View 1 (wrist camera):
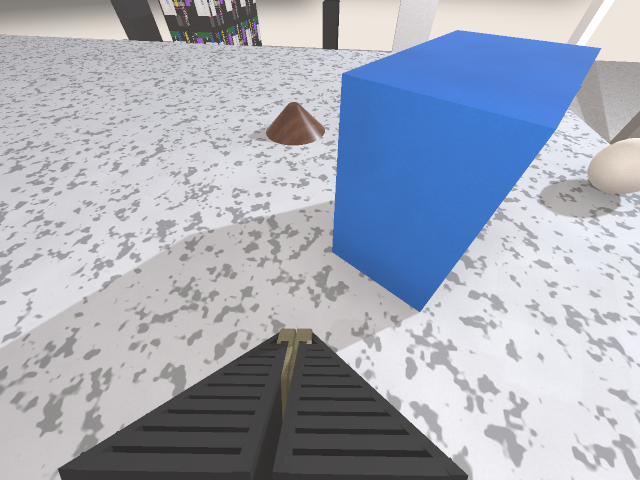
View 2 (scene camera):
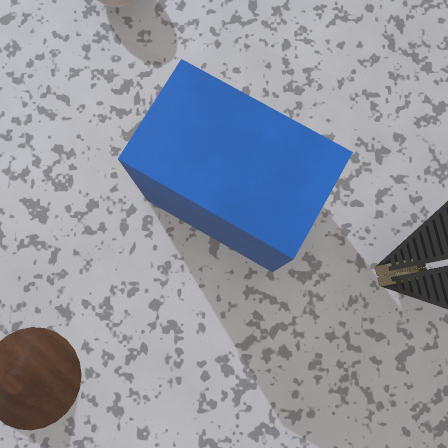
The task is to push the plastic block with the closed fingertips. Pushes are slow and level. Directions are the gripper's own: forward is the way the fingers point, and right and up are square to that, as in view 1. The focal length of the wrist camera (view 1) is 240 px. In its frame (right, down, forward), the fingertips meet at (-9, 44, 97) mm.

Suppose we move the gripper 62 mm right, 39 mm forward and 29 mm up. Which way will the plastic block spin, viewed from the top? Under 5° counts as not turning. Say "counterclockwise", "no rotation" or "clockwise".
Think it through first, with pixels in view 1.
The push goes from (296, 350) to (420, 255).
In view 1, it goes mostly right.
The center of mass is at (438, 171). Projected to the push's height, it's at (421, 211).
The push's line passes below the center of mass.
Pushing right, below the center of mass, turns it counterclockwise.
Answer: counterclockwise
